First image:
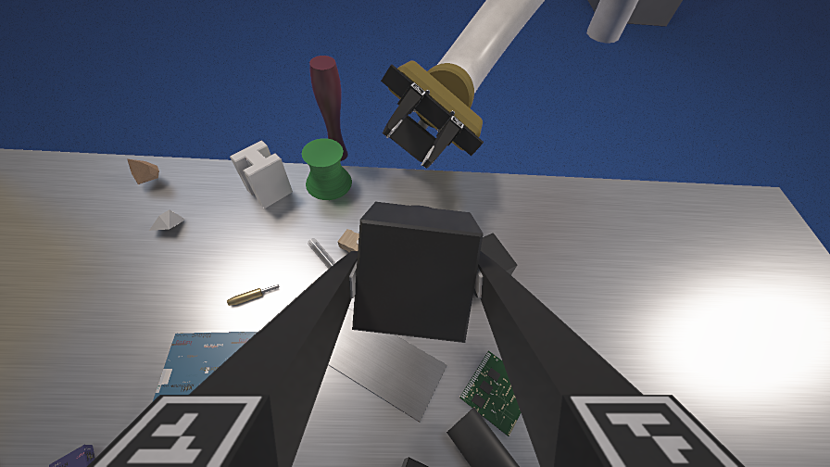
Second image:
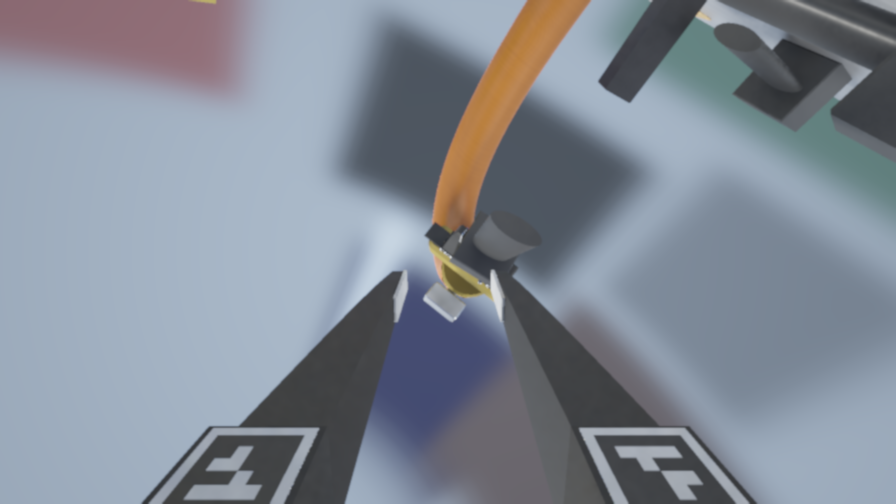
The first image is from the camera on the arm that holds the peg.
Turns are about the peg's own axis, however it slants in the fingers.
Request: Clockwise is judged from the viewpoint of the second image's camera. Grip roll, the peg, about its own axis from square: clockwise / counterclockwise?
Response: counterclockwise

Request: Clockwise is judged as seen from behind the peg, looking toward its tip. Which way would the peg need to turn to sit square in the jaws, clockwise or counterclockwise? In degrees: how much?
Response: 6 degrees counterclockwise

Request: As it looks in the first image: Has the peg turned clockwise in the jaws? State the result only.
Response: yes

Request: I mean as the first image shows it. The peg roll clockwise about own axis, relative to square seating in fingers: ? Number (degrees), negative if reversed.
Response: 6
